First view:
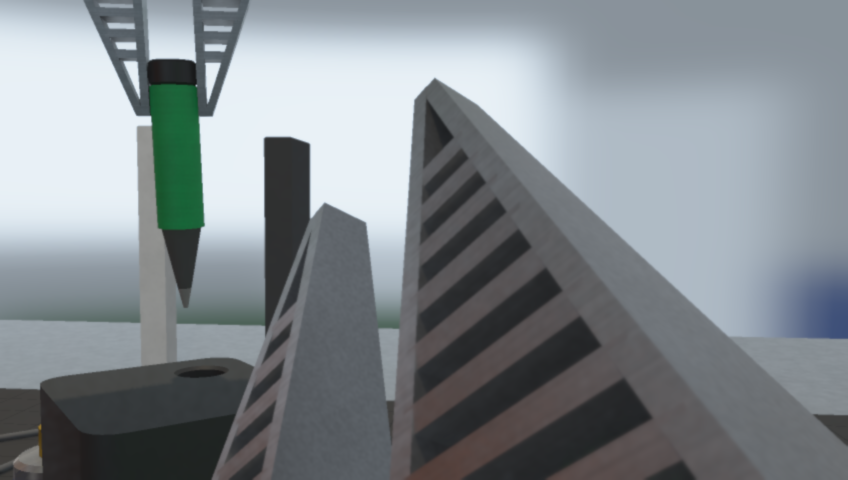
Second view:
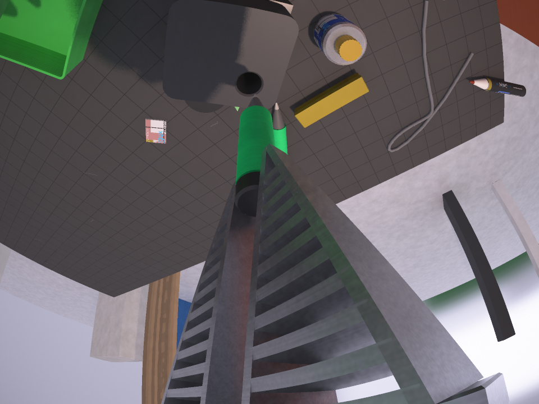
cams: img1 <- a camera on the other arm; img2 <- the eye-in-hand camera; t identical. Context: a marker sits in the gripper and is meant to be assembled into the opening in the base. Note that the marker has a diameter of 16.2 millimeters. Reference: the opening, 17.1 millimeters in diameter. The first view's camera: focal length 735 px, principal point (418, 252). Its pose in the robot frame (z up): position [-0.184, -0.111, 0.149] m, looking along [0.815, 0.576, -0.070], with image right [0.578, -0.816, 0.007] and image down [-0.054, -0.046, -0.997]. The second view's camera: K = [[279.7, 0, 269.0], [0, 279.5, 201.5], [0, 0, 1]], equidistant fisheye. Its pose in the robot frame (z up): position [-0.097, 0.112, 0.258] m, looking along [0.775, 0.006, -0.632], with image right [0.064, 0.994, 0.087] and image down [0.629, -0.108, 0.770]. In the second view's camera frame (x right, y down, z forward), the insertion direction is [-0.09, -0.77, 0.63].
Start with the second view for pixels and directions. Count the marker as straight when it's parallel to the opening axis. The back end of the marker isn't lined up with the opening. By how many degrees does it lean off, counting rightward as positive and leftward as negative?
-2°
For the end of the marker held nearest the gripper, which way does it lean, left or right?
left
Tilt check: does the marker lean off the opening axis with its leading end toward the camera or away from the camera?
away
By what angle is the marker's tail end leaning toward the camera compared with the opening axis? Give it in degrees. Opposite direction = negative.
4
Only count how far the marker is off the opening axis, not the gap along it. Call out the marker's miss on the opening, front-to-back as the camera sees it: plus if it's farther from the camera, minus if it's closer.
-4.0 mm
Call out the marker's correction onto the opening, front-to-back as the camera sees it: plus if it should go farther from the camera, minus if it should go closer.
+4.0 mm
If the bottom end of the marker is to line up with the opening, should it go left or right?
left
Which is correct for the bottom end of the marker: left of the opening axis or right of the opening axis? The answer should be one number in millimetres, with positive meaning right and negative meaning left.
3.4
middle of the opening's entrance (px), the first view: (201, 371)
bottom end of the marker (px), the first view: (185, 307)
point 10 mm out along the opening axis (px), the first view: (201, 344)
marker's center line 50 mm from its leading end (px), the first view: (178, 170)
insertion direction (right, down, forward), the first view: [-0.01, 1.00, 0.07]
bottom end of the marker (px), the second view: (255, 95)
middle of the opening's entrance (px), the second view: (249, 84)
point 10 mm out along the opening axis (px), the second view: (249, 91)
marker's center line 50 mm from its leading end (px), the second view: (256, 141)
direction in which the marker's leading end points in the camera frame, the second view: [-0.05, -0.73, 0.69]
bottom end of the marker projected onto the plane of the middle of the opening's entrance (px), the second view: (253, 78)
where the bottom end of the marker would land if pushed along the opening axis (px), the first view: (186, 372)
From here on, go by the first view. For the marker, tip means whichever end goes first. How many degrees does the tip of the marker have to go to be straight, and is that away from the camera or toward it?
4°, toward the camera
